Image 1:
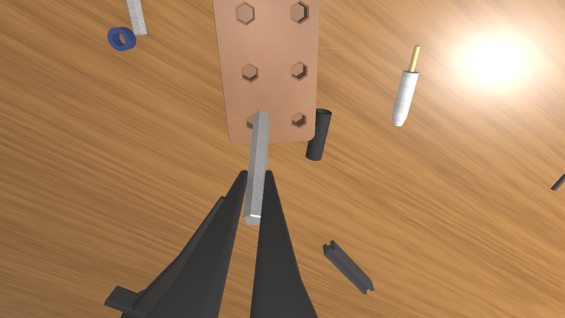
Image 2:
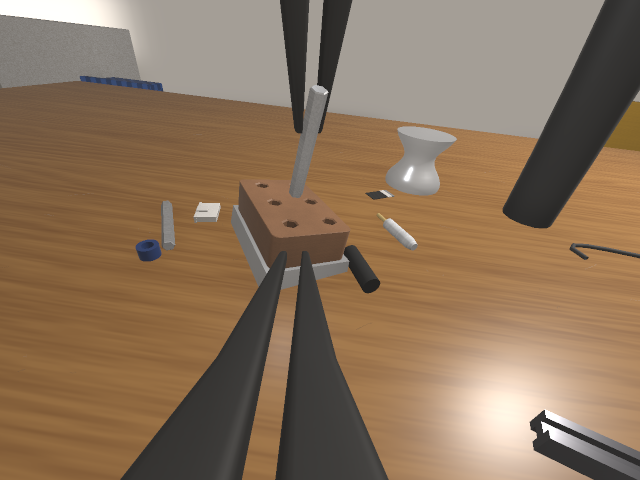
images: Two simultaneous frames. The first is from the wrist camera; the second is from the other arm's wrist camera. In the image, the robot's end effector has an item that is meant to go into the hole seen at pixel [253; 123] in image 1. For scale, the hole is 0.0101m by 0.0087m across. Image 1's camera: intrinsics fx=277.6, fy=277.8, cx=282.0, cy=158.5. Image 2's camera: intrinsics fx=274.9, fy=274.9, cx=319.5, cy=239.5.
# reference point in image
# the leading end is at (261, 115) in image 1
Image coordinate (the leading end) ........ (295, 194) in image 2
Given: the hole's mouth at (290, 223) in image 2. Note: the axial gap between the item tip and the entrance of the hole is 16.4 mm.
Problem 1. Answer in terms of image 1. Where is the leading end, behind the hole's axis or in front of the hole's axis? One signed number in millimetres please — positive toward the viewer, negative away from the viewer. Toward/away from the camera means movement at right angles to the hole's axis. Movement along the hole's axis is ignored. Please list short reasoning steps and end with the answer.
Image 1: leading end at (261, 115), hole at (253, 123)
Image 2: leading end at (295, 194), hole at (290, 223)
Let g be the gap along the axis, d the offset away from image 1's camera, and s the offset to the right in image 1
s ≈ 5.9 mm
In image 1 it looks -4.4 mm out along the axis: 0.36 g + 0.93 d - 0.04 s = -4.4
In image 2 it looks 20.3 mm out along the axis: 0.88 g - 0.43 d + 0.22 s = 20.3
Solving: g = 16.3 mm, d = -10.8 mm
So: 10.8
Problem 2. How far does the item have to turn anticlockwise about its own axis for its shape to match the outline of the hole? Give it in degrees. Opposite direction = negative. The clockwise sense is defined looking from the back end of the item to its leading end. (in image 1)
-12
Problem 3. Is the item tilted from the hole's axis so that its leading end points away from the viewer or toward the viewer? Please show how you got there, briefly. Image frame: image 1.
If it were straight, the item would be seen about 20° from end-on
It's seen about 39° from end-on
Its back end leans 39 - 20 = 19° away from the viewer, so its leading end points toward the viewer
So: toward
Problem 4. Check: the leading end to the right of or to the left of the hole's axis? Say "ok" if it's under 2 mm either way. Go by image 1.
right
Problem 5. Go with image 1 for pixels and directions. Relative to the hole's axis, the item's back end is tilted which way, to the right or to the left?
left
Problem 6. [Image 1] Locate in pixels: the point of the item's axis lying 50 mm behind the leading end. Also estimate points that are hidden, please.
(256, 182)
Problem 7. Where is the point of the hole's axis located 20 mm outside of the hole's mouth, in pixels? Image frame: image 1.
(253, 135)
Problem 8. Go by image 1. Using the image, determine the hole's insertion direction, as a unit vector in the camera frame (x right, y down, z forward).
[-0.11, -0.47, 0.87]
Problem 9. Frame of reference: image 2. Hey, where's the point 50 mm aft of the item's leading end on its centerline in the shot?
(310, 127)
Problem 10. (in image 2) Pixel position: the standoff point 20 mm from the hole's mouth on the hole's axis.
(294, 196)
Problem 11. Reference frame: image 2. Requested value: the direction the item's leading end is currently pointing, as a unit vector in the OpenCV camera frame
[-0.23, 0.60, 0.77]
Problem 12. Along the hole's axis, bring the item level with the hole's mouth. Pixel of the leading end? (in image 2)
(292, 215)
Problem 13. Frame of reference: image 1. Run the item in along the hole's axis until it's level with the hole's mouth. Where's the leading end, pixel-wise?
(260, 106)
